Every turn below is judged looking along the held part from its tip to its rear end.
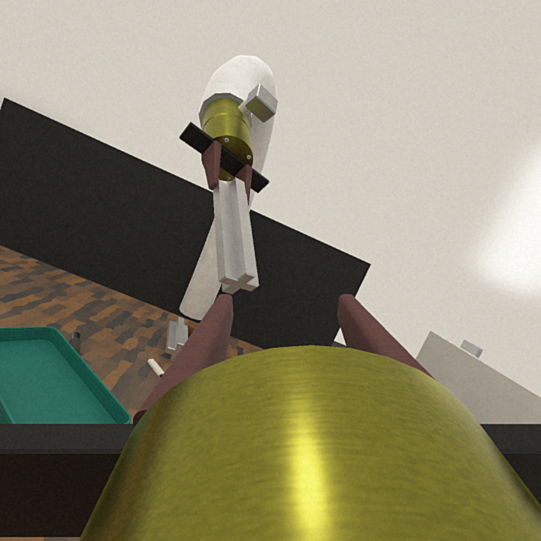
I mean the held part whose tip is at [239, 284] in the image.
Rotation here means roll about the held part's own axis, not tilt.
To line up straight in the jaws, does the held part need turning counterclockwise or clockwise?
clockwise
